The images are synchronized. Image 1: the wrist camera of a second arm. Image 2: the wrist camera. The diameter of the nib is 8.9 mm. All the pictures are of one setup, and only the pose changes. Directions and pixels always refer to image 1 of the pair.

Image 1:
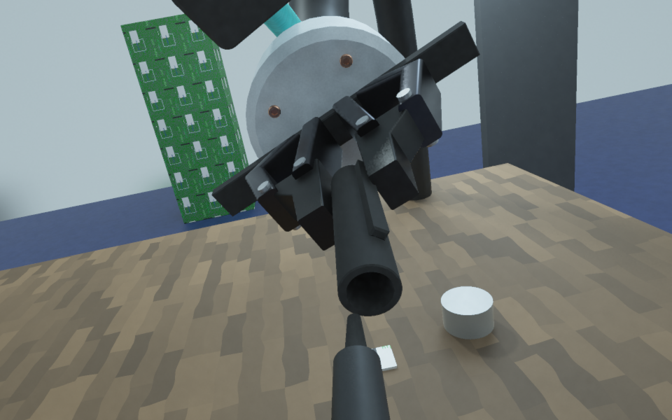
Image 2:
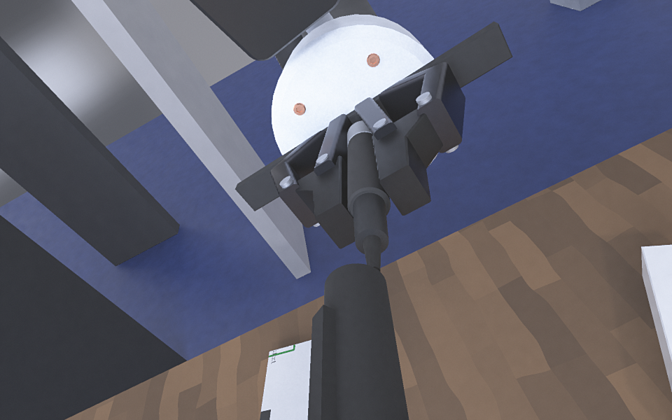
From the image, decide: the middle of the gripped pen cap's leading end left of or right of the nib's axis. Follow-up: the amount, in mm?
3.6 mm right

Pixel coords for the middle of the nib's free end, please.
(354, 318)

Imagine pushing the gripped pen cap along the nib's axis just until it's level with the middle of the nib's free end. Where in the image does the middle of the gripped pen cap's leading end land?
(372, 308)

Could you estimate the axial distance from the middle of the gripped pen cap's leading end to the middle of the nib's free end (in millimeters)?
4.9

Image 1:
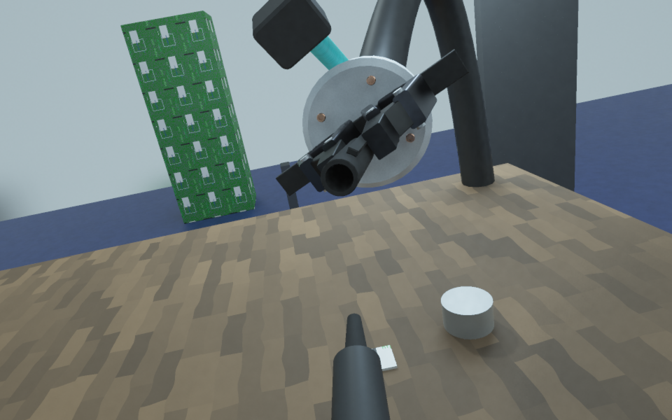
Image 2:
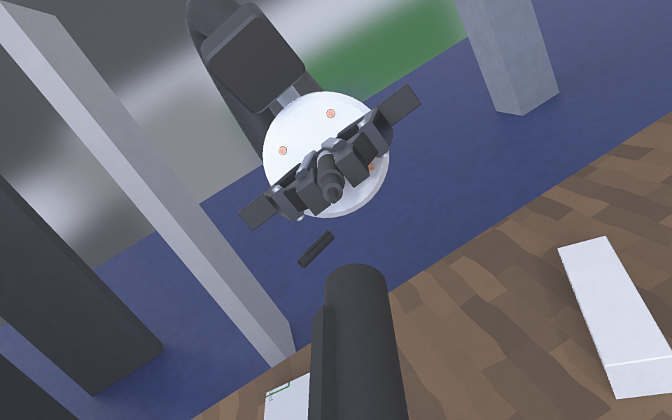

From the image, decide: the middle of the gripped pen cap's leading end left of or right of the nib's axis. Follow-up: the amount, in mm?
1.9 mm left

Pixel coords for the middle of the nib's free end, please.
(354, 318)

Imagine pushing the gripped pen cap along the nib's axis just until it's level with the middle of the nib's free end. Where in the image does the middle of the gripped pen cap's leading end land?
(344, 321)

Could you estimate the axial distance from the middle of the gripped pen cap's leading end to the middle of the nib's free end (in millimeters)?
68.0
